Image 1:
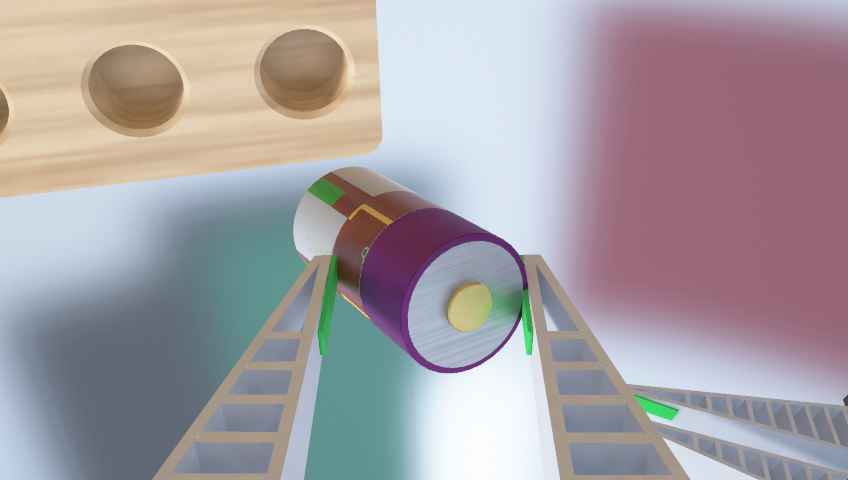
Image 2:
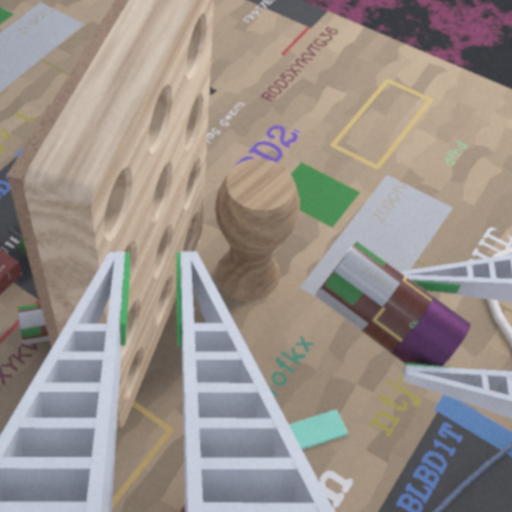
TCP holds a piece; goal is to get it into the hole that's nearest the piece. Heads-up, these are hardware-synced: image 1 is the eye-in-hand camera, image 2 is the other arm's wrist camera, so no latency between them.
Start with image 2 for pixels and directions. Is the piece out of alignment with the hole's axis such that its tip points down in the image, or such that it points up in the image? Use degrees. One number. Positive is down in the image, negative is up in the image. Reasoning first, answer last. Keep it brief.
Tip at [335, 268]
50 mm back along its center line: [448, 351]
If it were straight, that would be at [471, 305]
The difference has a component of 50.4 px down in the image
At about 2.75 px/mm, that's 50.4 / 2.75 = 18.3 mm
Its tail end leans asin(18.3 / 50) = 21° that way, so its tip points up in the image
Answer: -21
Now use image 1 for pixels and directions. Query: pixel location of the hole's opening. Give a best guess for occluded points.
[305, 73]
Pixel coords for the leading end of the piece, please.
[348, 223]
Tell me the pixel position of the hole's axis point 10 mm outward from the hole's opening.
[308, 86]
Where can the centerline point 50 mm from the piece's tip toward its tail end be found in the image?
[467, 305]
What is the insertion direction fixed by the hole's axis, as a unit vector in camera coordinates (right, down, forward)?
[-0.21, -0.55, 0.81]
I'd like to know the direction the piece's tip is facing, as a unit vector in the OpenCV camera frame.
[-0.49, -0.30, 0.82]
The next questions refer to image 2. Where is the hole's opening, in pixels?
[118, 204]
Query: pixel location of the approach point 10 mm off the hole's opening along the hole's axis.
[141, 210]
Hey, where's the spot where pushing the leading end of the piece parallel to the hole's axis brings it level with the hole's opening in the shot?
[117, 208]
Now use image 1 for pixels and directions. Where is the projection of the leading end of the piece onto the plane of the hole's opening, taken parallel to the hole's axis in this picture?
[308, 69]
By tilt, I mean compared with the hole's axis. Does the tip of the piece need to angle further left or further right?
Further right
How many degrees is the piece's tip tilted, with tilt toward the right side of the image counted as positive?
-19°
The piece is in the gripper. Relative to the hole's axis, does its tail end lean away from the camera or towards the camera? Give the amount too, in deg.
towards, 10°
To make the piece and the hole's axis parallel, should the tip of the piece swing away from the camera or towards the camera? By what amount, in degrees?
towards, 10°
